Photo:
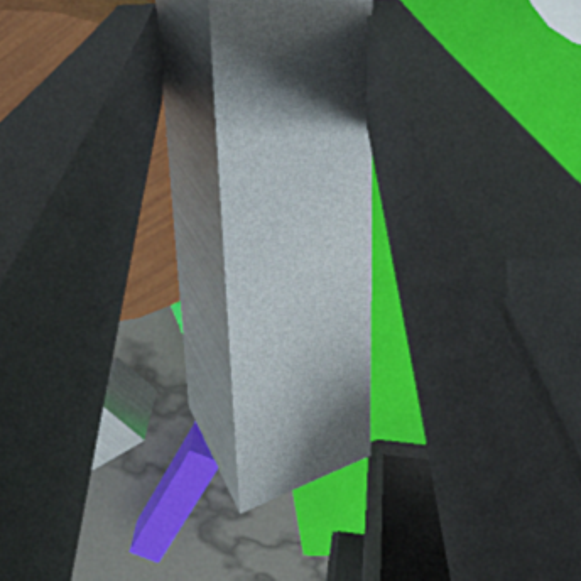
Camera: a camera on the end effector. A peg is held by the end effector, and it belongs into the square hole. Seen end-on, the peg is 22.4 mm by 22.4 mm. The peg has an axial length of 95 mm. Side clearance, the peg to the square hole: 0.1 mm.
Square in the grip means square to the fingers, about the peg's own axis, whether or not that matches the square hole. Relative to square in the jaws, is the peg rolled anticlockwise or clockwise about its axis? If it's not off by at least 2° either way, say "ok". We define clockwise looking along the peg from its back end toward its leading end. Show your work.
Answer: Across its leading end, its midline runs from [212, 456] to [336, 405]
Square in the fingers, that would run from [208, 432] to [344, 427]
So it's rolled about 25° anticlockwise
Answer: anticlockwise

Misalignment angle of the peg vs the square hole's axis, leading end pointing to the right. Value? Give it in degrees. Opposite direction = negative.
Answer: +2

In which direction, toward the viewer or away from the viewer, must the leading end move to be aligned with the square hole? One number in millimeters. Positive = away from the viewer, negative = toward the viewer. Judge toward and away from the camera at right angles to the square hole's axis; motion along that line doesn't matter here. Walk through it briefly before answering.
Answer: Leading end at [276, 430], square hole at [456, 517]
Gap along the axis ≈ 5.6 mm
Pushed straight in, it lands at [276, 457]
Its miss has a component of 39.2 px away from the viewer
Scale that way ≈ 5.28 px/mm
Offset = 39.2 / 5.28 = 7.4 mm
Answer: -7.4

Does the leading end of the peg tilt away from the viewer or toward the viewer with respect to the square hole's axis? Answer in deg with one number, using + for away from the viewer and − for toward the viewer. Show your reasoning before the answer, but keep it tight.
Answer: Leading end at [276, 430]
50 mm back along its center line: [265, 162]
If it were straight, that would be at [277, 154]
The difference has a component of 8.2 px toward the viewer
At about 3.37 px/mm, that's 8.2 / 3.37 = 2.4 mm
Its back end leans asin(2.4 / 50) = 3° that way, so its leading end points away from the viewer
Answer: +3

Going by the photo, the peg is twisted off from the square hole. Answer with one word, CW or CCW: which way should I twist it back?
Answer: CW

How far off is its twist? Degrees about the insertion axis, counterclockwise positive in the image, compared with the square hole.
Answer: +33

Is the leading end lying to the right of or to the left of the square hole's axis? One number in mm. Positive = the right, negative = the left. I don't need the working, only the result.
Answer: -28.8

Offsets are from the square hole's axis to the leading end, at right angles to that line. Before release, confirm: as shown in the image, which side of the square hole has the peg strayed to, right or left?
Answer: Left

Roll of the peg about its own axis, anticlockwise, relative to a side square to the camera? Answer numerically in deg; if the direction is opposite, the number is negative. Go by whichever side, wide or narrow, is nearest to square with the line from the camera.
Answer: +23
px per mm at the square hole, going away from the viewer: 5.7
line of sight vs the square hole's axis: 43°
